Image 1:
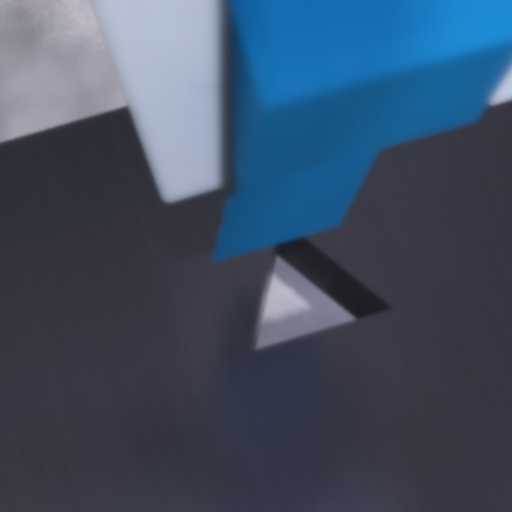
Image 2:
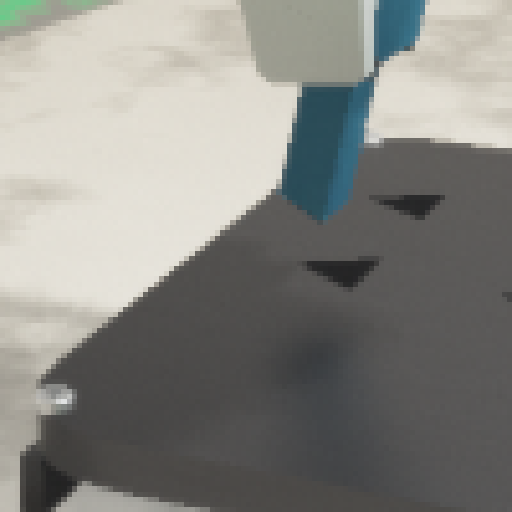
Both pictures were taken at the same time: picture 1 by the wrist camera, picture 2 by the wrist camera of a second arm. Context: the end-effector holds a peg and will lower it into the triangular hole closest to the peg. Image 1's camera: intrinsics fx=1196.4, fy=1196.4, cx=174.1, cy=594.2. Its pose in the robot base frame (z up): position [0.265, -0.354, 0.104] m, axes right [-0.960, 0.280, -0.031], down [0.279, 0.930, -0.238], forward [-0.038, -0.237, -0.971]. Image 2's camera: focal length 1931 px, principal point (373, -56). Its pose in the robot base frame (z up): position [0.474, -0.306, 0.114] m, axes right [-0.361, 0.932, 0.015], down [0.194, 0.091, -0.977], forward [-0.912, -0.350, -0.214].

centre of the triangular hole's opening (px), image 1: (307, 292)
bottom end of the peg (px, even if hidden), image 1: (263, 209)
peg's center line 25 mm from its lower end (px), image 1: (322, 36)
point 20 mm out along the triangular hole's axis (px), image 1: (331, 146)
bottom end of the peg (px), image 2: (315, 207)
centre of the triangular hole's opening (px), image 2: (343, 270)
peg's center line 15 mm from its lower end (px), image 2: (338, 105)
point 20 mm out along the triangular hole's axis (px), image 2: (344, 130)
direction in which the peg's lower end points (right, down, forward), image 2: [-0.21, 0.94, 0.25]
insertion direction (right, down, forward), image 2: [-0.01, 0.98, 0.21]
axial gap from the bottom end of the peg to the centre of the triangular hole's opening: 10 mm
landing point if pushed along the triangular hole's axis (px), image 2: (315, 276)
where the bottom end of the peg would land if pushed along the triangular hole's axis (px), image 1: (258, 274)
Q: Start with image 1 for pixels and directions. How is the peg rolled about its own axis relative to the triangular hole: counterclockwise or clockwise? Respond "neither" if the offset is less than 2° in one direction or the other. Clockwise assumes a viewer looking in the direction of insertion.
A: neither
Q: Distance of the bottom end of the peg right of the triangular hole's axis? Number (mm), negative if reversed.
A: -4
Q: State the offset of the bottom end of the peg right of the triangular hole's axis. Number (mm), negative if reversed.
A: -4
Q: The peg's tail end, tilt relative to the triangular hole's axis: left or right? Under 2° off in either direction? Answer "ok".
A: right
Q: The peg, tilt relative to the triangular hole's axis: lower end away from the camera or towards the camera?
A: away
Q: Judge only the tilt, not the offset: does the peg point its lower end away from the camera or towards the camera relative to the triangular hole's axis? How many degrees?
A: away, 10°
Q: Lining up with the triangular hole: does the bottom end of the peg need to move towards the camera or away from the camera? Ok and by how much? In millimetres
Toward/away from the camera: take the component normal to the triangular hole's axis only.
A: towards, 1 mm
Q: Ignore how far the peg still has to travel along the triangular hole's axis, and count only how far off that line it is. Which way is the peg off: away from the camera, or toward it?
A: away
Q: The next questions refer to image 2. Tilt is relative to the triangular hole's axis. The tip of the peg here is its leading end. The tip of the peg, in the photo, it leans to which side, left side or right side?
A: left
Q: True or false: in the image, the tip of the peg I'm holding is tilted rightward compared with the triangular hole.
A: False
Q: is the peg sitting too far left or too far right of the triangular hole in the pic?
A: too far left
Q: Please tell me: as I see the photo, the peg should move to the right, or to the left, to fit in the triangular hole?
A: To the right
